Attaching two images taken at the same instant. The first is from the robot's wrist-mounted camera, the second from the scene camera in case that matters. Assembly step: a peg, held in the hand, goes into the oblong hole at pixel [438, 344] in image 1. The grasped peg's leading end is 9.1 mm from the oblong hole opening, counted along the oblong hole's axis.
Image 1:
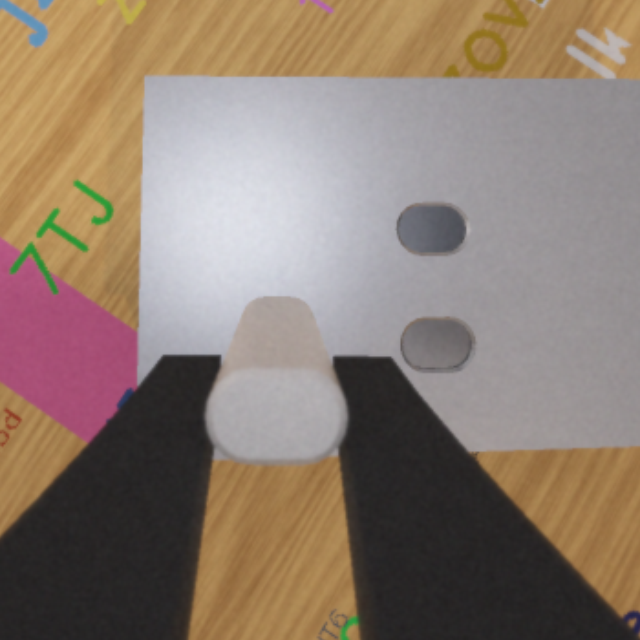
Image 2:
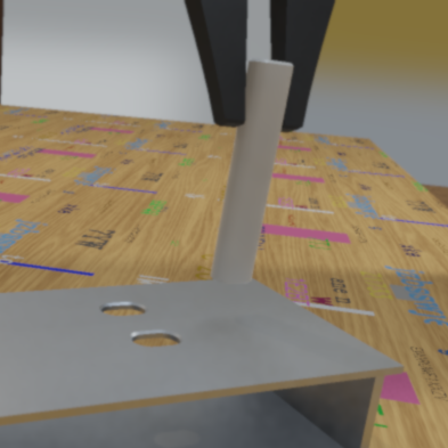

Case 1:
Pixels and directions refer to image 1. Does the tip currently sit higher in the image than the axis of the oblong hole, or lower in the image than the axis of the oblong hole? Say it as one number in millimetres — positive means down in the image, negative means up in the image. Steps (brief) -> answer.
Tip at (277, 320), oblong hole at (438, 344)
Gap along the axis ≈ 9.1 mm
Pushed straight in, it lands at (274, 313)
Its miss has a component of 32.7 px up in the image
Scale that way ≈ 5.54 px/mm
Offset = 32.7 / 5.54 = 5.9 mm
=> -5.9
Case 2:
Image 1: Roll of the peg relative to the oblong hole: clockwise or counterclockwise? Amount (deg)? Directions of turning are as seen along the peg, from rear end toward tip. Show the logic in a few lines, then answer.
Across its tip, its midline runs from (246, 319) to (309, 320)
Matched to the oblong hole, that would run from (246, 320) to (309, 319)
So it's rolled about 1° clockwise
=> 1° clockwise
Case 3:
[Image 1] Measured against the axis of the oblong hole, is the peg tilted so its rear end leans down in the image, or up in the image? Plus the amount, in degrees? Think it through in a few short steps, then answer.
Tip at (277, 320)
50 mm back along its center line: (277, 386)
If it were straight, that would be at (306, 382)
The difference has a component of 4.3 px down in the image
At about 10.04 px/mm, that's 4.3 / 10.04 = 0.4 mm
Its rear end leans asin(0.4 / 50) = 0° that way
=> 0°
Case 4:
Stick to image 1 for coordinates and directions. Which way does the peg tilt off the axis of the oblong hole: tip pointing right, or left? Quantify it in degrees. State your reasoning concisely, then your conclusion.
Tip at (277, 320)
50 mm back along its center line: (277, 386)
If it were straight, that would be at (306, 382)
The difference has a component of 29.0 px left
At about 9.54 px/mm, that's 29.0 / 9.54 = 3.0 mm
Its rear end leans asin(3.0 / 50) = 3° that way, so its tip points right
=> 3° right
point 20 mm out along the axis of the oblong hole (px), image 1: (473, 365)
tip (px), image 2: (230, 280)
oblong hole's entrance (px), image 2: (123, 308)
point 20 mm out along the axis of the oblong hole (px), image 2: (129, 242)
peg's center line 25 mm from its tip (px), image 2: (246, 196)
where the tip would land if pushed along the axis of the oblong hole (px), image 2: (226, 309)
